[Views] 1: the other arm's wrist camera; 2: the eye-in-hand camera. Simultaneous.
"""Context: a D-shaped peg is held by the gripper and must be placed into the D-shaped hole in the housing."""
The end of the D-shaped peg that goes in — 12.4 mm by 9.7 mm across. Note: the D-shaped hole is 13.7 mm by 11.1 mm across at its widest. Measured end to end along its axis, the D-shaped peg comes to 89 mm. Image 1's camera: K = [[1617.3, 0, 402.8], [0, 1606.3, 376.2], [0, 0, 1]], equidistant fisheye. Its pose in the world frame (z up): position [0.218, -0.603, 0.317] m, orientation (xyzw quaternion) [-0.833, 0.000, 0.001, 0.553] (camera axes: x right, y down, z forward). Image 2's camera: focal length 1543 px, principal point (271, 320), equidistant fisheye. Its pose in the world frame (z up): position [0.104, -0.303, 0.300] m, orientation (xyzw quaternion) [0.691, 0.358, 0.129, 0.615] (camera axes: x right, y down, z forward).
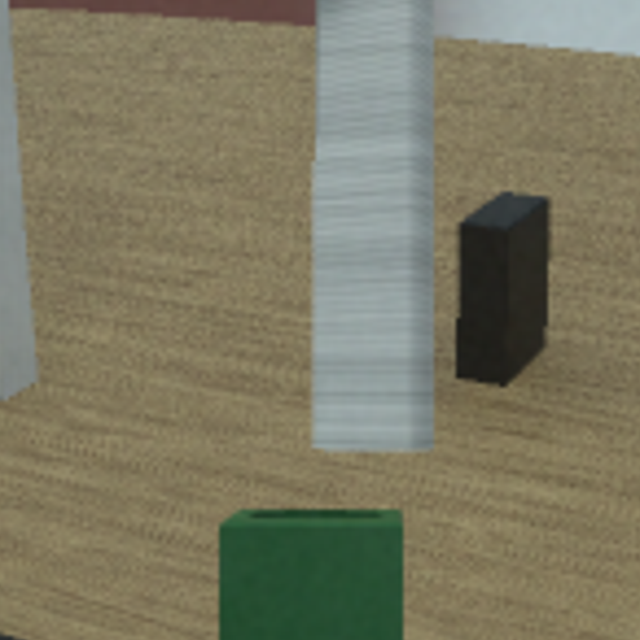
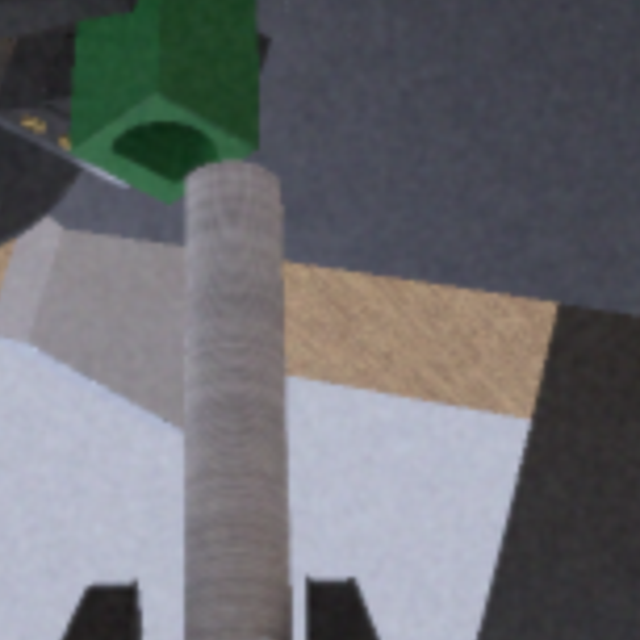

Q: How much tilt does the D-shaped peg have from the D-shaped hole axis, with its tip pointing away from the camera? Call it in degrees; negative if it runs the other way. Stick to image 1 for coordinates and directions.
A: 0

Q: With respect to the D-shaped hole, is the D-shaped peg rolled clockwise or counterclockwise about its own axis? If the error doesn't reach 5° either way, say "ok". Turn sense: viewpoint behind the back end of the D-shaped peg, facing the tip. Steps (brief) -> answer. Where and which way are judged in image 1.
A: Across its tip, its midline runs from (318, 448) to (430, 449)
Matched to the D-shaped hole, that would run from (314, 448) to (433, 448)
So it's rolled about 18° clockwise
Final answer: clockwise

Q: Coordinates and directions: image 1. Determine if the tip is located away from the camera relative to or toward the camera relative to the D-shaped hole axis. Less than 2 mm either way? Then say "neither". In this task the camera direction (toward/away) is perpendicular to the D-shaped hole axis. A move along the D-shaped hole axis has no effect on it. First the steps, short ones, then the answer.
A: Image 1: tip at (373, 448), D-shaped hole at (315, 514)
Image 2: tip at (231, 190), D-shaped hole at (163, 153)
Let g be the gap along the axis, d the offset away from image 1's camera, and s the offset to the right in image 1
s ≈ 5.9 mm
In image 1 it looks 6.9 mm out along the axis: 1.0 g + 0.08 d = 6.9
In image 2 it looks 8.6 mm across the axis (right is positive): 0.62 d + 0.78 s = 8.6
Solving: g = 6.4 mm, d = 6.4 mm
Final answer: away

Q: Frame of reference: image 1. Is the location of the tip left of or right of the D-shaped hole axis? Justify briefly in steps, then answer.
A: Tip at (373, 448), D-shaped hole at (315, 514)
Gap along the axis ≈ 6.4 mm
Pushed straight in, it lands at (373, 510)
Its miss has a component of 57.9 px right
Scale that way ≈ 9.85 px/mm
Offset = 57.9 / 9.85 = 5.9 mm
Final answer: right
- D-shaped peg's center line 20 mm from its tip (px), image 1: (373, 257)
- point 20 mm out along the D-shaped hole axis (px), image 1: (315, 315)
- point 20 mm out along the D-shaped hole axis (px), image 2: (160, 287)
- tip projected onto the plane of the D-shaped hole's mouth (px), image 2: (231, 148)
